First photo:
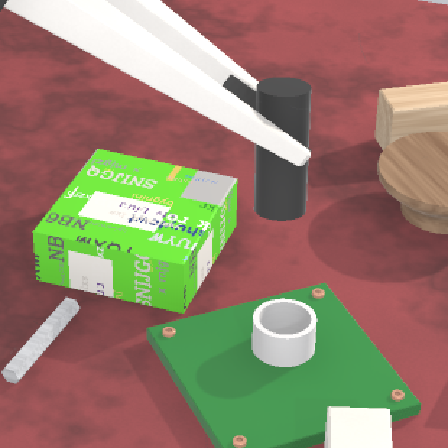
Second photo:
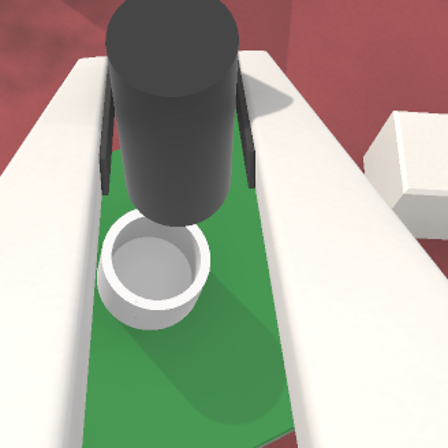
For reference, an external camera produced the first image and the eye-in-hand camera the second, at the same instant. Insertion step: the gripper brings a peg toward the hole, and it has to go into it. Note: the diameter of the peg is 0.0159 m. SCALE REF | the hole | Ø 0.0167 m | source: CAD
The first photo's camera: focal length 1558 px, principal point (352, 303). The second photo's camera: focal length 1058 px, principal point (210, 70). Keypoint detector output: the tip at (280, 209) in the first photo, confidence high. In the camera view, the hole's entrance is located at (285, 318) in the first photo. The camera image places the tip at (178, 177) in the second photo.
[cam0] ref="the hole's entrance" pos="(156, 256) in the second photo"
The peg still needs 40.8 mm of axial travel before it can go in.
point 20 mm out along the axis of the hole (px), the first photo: (287, 268)
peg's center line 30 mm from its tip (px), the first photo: (283, 117)
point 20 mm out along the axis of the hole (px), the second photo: (170, 213)
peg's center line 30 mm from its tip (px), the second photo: (173, 78)
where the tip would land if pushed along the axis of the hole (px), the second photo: (147, 273)
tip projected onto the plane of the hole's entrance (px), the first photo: (275, 314)
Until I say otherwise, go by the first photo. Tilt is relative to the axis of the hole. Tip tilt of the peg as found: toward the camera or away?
As found, the tip is tilted 9° toward the camera.
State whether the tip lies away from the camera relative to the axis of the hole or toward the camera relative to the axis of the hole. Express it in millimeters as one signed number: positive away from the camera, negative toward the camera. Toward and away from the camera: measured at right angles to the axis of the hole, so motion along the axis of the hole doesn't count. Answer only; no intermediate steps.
2
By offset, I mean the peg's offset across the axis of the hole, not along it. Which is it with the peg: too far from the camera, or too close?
Too far from the camera, 2 mm.
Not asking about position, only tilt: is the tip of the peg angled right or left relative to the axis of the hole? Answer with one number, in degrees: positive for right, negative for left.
1
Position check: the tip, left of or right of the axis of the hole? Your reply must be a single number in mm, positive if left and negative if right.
3
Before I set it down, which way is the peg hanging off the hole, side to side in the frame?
Left
